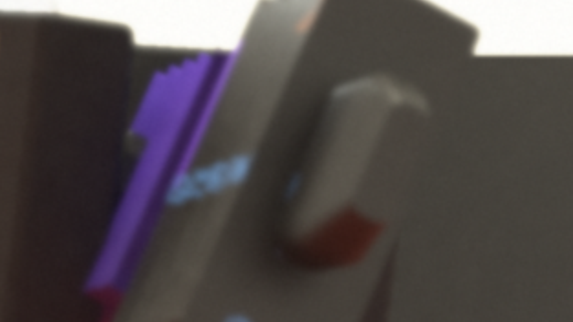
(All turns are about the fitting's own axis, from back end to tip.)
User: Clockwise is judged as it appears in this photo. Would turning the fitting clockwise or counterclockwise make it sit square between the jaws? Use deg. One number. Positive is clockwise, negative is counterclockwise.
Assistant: -20
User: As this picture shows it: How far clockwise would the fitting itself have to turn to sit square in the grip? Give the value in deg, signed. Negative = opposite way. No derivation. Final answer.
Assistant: -20
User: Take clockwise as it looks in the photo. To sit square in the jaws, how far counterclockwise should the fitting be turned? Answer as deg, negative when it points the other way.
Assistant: 20
